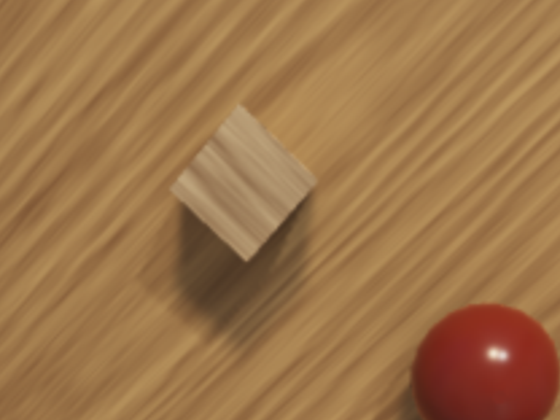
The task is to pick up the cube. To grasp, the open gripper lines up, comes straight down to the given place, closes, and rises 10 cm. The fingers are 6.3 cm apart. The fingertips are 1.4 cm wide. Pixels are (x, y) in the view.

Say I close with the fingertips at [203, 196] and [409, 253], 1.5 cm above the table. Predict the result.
A finger hits the cube on the way in.
